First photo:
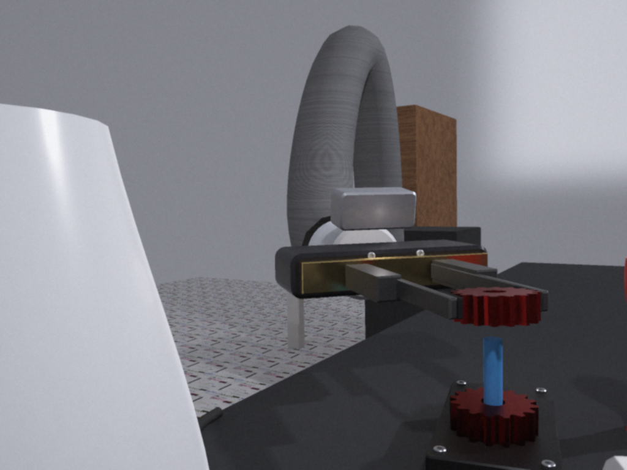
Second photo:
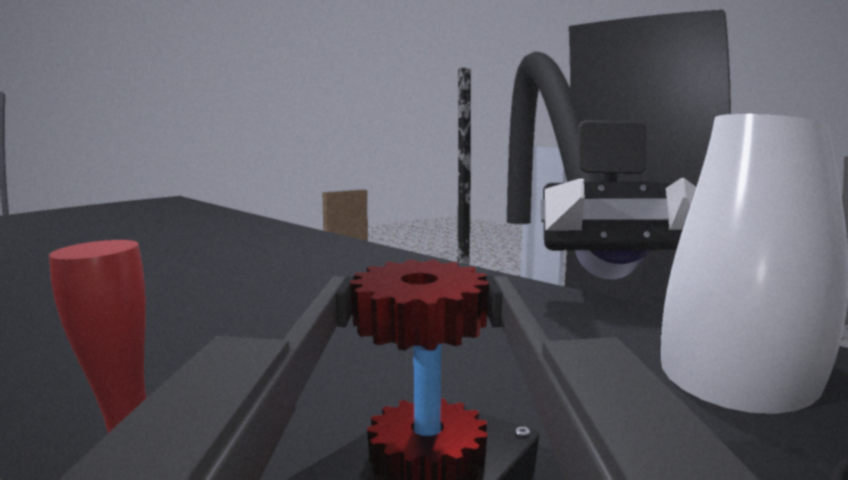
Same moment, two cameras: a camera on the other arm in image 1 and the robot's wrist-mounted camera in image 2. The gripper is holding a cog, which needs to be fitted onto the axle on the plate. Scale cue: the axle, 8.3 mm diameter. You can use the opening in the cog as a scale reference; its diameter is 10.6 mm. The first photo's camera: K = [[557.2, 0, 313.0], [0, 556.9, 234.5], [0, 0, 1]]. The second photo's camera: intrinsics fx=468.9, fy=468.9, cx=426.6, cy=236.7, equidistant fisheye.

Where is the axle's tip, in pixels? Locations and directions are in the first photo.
[493, 338]

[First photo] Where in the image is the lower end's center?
[495, 319]

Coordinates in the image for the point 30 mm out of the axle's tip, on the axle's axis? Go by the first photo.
[492, 273]

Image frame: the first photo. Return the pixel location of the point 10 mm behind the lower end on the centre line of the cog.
[494, 297]

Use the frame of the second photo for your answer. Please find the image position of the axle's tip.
[427, 345]

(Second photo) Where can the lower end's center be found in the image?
[419, 320]

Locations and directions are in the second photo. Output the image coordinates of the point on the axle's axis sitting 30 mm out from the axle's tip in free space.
[427, 246]

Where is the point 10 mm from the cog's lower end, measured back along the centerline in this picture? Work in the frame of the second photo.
[419, 288]

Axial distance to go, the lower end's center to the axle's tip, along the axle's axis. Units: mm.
8 mm

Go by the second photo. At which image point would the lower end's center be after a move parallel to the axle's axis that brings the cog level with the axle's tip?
[420, 347]

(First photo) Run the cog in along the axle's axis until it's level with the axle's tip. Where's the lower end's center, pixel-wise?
[495, 337]

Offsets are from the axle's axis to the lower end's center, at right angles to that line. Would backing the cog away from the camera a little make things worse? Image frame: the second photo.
No

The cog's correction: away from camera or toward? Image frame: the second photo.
Away from the camera.

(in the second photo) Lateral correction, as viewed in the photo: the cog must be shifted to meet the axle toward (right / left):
Right

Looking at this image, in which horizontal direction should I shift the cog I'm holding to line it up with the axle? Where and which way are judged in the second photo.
To the right.

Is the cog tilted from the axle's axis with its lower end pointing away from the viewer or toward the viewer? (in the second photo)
away

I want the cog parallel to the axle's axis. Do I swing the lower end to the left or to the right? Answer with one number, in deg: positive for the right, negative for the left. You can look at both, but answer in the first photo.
-2
